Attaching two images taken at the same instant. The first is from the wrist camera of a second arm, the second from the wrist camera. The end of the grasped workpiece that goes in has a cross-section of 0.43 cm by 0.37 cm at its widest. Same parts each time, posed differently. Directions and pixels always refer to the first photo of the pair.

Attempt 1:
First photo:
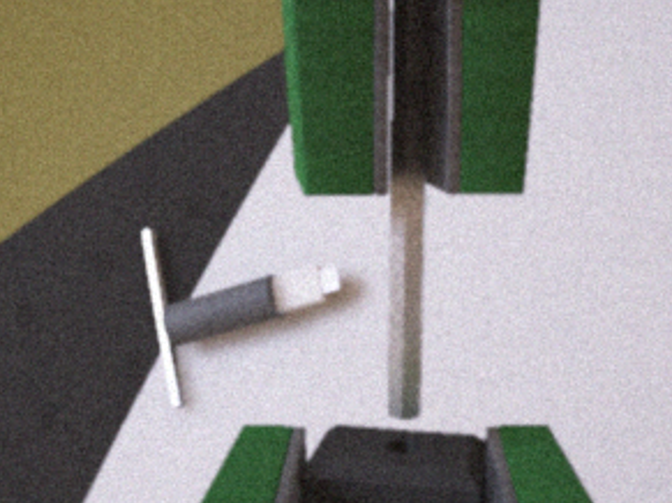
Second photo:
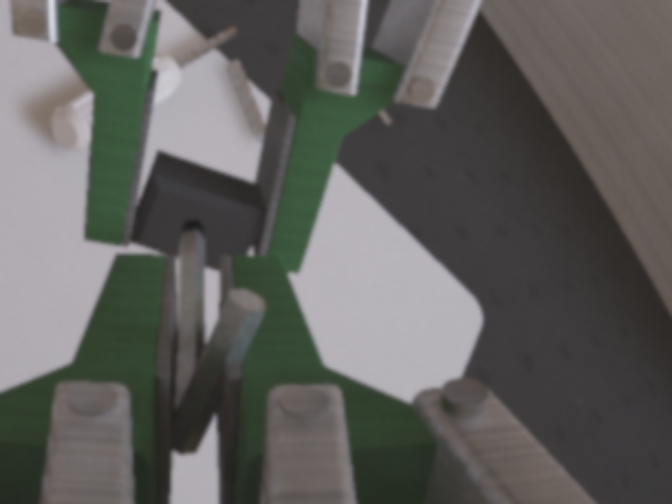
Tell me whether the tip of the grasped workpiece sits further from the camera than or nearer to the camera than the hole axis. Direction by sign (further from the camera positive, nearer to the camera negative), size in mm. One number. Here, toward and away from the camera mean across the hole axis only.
0
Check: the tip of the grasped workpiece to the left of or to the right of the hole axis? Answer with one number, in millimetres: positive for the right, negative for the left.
0
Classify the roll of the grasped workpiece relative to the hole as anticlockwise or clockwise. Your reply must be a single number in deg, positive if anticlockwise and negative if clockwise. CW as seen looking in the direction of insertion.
0.0
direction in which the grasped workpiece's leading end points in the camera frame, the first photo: [-0.01, 0.98, 0.19]

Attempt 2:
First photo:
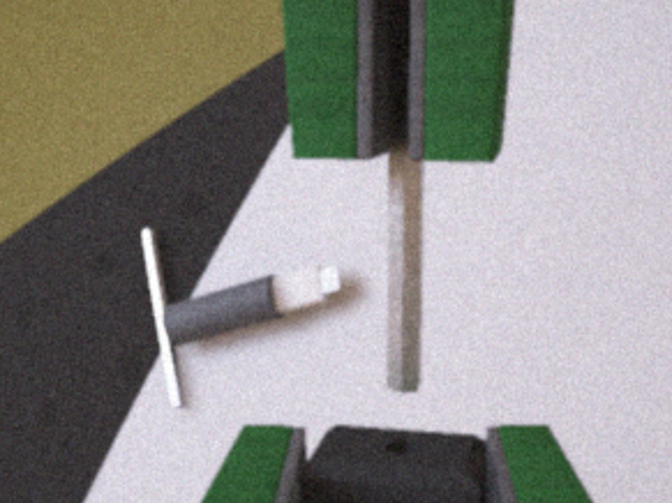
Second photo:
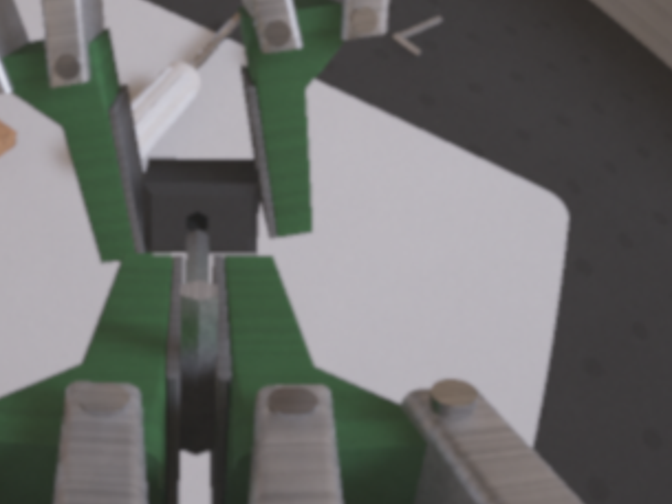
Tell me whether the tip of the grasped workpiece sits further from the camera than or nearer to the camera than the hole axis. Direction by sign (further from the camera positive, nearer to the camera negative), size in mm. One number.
0
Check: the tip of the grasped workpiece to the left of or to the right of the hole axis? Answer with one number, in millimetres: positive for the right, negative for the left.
0
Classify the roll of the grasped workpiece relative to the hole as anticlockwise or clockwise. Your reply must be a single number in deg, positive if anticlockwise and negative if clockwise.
0.0
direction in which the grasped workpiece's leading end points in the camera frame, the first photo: [-0.01, 0.98, 0.19]

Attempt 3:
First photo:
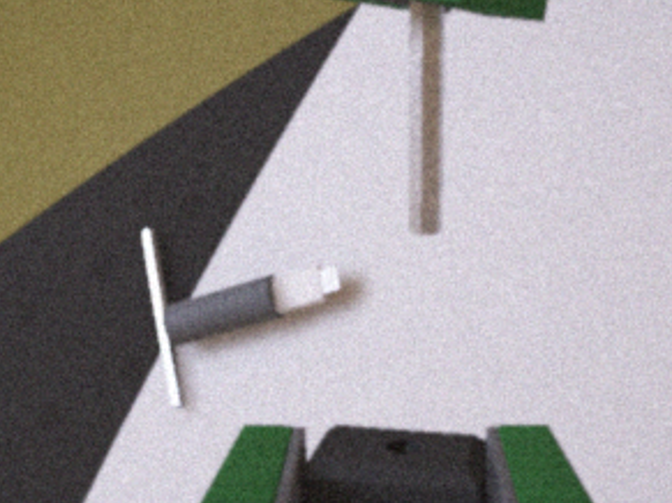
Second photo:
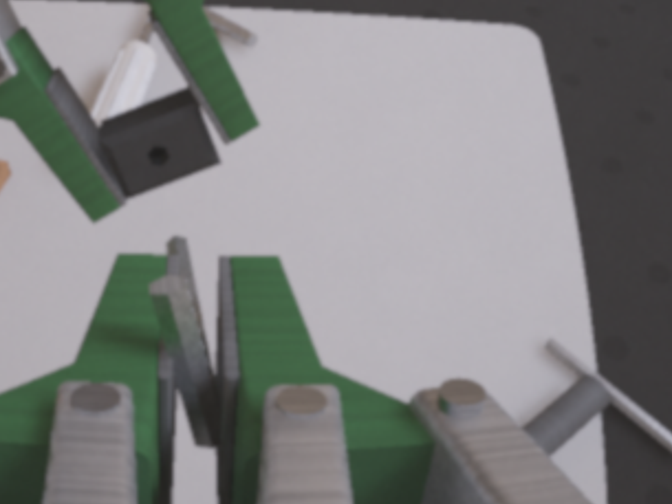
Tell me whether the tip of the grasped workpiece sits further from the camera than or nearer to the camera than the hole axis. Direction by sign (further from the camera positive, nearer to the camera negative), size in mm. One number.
8
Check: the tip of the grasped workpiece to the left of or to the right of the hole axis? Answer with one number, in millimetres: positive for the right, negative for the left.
2
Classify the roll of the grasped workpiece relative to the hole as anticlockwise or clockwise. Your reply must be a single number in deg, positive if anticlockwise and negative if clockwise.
-7.8
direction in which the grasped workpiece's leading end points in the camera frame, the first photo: [0.00, 0.97, 0.24]

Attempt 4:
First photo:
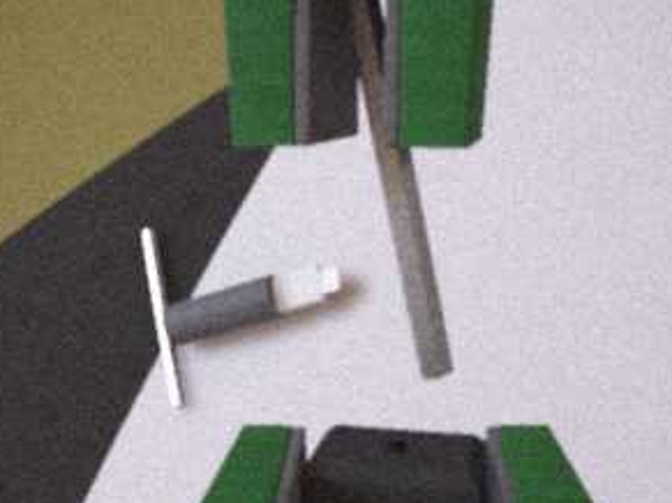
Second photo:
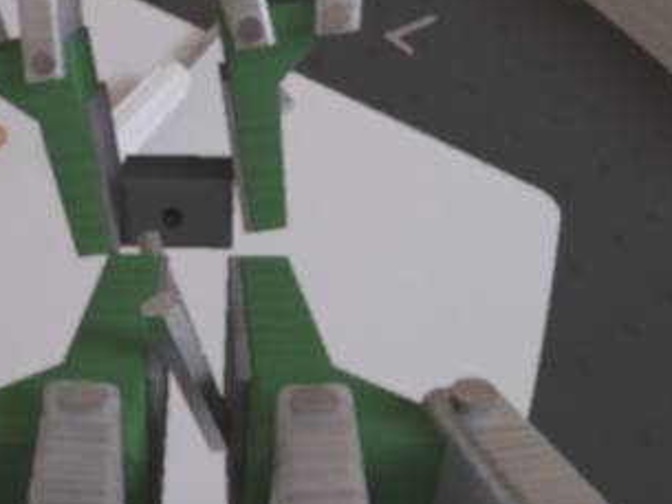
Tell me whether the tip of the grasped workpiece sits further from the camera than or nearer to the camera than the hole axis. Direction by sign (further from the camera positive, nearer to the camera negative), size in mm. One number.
0
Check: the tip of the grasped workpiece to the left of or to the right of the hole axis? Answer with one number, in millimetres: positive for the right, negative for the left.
4
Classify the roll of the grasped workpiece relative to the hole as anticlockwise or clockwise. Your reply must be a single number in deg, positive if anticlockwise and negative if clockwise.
20.8
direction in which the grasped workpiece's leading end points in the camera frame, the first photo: [0.20, 0.97, 0.15]

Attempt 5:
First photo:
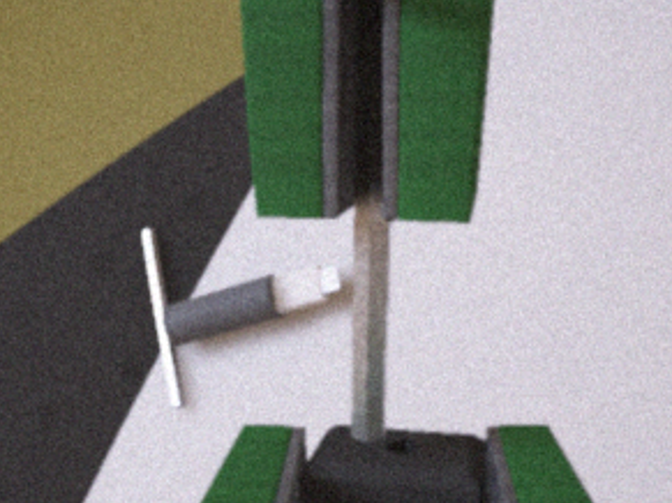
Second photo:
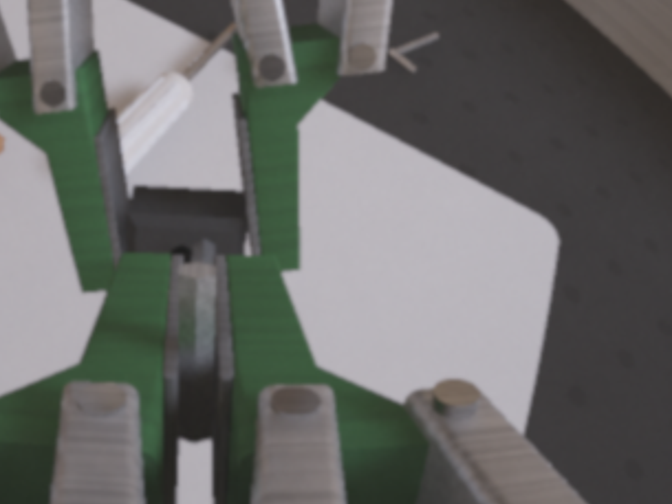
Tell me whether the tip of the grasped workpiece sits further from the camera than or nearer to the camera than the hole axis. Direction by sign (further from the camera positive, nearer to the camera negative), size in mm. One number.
-2
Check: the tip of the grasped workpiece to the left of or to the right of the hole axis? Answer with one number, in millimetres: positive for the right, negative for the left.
-4
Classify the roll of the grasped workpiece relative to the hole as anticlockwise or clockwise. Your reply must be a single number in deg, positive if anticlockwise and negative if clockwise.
2.2
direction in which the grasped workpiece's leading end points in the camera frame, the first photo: [-0.03, 0.96, 0.26]
